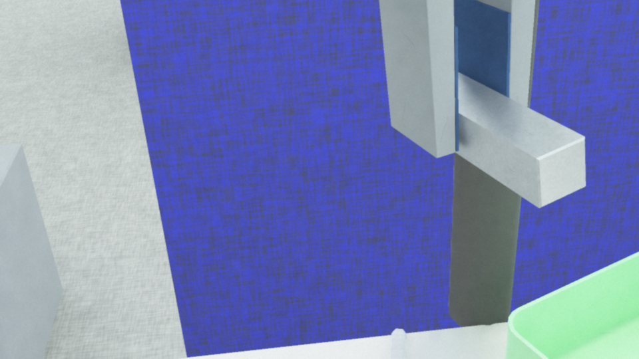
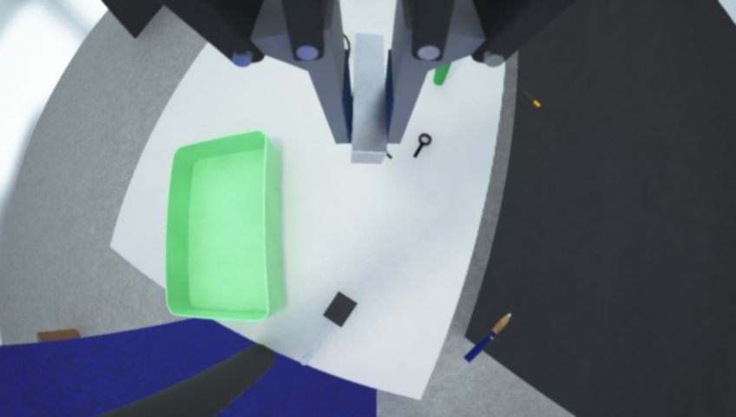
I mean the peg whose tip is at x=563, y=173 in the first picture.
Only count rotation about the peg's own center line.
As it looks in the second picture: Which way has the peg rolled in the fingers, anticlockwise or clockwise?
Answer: clockwise
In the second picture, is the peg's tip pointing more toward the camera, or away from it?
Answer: away
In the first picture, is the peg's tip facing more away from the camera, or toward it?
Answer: toward
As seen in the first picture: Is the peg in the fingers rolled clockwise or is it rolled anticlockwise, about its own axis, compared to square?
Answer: anticlockwise
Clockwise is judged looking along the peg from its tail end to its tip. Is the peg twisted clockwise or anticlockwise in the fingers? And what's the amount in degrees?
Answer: 6° clockwise
